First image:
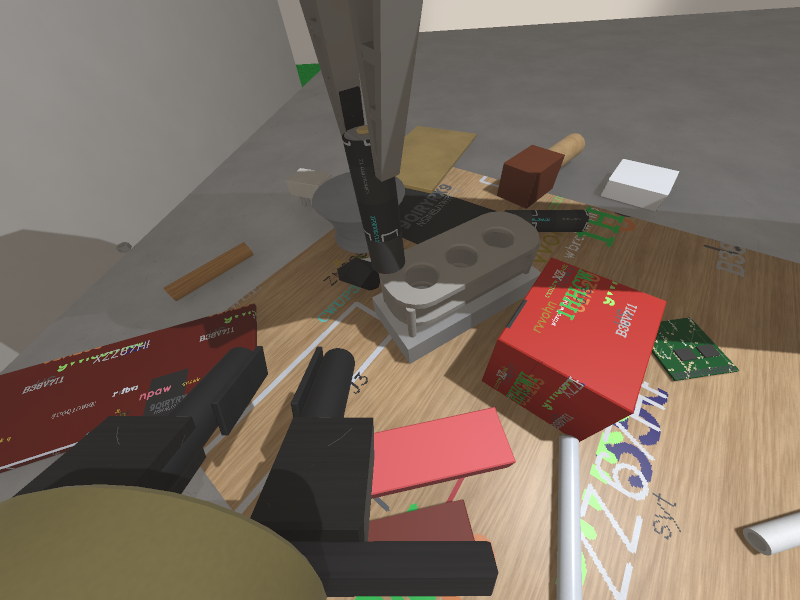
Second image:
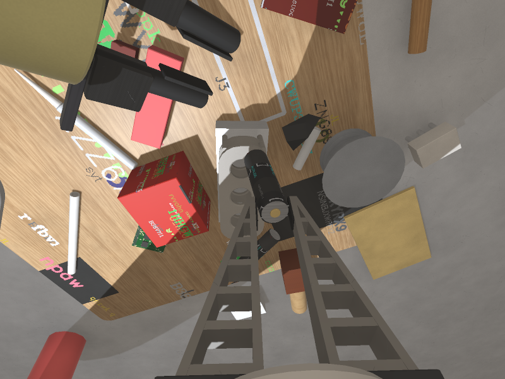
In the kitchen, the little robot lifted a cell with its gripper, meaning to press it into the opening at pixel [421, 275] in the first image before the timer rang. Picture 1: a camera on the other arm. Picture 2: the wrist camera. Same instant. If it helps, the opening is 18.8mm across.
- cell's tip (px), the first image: [388, 263]
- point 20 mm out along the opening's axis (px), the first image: [421, 248]
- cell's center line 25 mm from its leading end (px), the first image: [381, 223]
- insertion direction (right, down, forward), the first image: [0.07, 0.62, 0.78]
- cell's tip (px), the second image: [255, 159]
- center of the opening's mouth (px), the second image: [241, 169]
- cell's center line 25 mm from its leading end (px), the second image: [261, 176]
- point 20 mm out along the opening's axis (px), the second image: [243, 182]
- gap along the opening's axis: 9 mm
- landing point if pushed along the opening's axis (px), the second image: [254, 154]
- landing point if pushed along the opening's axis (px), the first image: [390, 274]

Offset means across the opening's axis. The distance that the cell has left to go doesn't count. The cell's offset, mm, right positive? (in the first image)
-18 mm

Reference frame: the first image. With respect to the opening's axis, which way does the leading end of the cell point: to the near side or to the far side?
near side

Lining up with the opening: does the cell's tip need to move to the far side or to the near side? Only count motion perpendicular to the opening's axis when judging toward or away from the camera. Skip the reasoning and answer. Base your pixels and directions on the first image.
near side

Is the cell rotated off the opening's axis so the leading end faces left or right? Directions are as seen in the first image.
right

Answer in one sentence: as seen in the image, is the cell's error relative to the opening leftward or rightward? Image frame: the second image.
Its error is rightward.
